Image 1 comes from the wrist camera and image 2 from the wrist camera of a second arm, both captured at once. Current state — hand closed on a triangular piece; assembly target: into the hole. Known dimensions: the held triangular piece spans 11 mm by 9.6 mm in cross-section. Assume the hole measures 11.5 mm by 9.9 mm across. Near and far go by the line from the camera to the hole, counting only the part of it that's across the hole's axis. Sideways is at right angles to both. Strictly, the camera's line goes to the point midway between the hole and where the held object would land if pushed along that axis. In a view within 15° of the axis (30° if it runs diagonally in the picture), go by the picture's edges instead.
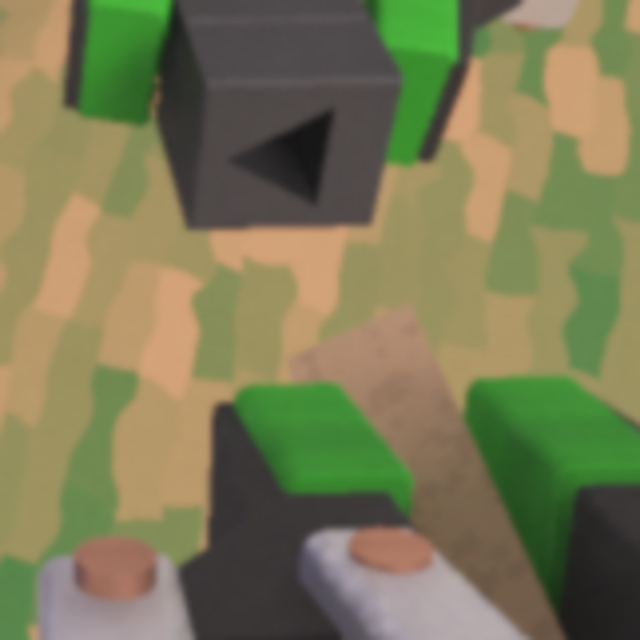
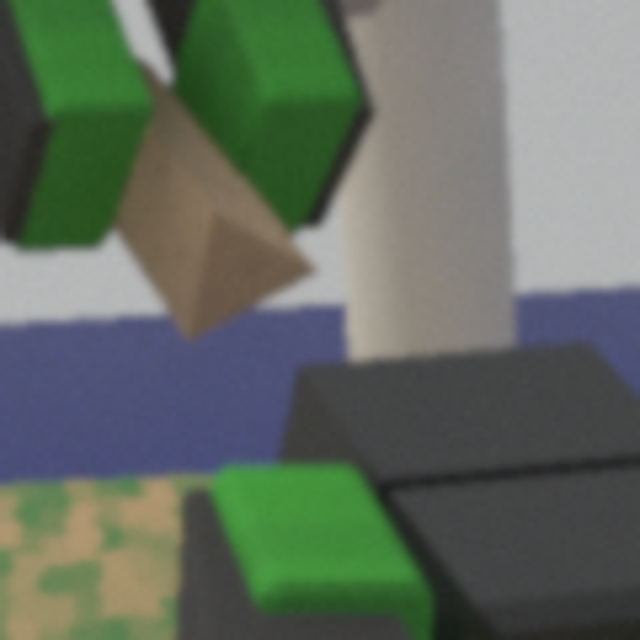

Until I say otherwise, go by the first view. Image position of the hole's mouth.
(292, 158)
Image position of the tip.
(361, 355)
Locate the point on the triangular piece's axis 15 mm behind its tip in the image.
(410, 480)
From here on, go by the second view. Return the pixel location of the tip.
(240, 276)
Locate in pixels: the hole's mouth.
(411, 466)
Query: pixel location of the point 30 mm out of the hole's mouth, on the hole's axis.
(234, 236)
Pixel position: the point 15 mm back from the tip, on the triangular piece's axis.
(171, 183)
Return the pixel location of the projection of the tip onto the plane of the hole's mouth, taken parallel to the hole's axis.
(403, 494)
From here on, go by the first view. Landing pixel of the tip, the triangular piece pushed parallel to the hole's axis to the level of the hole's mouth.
(289, 177)
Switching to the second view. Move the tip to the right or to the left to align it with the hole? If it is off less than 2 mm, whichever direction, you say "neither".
neither
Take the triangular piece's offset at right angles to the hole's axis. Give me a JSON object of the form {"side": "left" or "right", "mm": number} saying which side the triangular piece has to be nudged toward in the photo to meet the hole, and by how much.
{"side": "right", "mm": 1.4}
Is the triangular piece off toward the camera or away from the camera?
away from the camera
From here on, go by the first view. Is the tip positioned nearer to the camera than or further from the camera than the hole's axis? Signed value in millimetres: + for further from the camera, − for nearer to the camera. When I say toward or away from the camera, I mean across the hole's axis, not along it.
2.0
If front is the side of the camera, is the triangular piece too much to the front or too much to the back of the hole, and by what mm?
Too much to the back, 2.0 mm.
